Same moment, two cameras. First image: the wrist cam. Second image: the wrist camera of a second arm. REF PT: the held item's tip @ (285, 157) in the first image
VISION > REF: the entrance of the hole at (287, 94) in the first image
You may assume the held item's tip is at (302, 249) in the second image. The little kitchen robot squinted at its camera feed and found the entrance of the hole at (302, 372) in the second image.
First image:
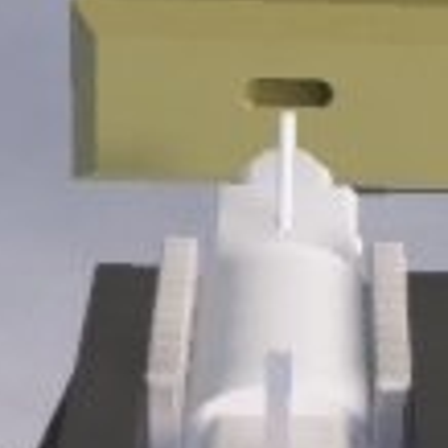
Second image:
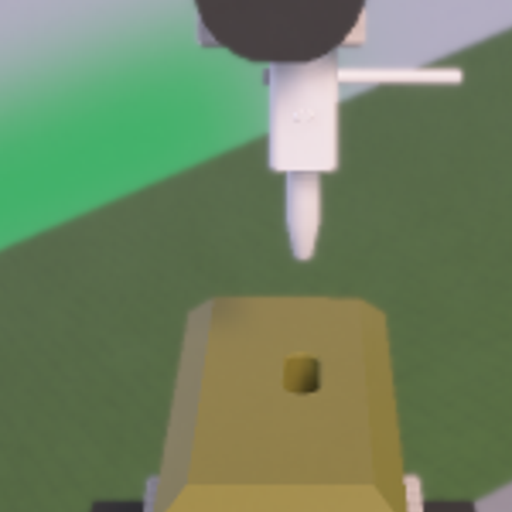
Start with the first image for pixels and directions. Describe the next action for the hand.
It's lined up and straight, so slide it straight in.
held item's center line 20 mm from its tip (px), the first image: (280, 304)
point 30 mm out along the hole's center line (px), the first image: (280, 301)
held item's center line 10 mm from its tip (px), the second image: (303, 126)
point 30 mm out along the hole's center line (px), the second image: (304, 2)
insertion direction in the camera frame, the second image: [0.00, 0.96, 0.28]
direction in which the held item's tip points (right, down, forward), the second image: [0.00, 0.96, 0.28]
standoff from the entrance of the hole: 10.4 mm
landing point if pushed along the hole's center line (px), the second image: (302, 372)
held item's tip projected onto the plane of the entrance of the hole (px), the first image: (287, 94)

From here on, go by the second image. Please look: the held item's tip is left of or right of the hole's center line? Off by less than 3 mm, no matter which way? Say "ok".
ok
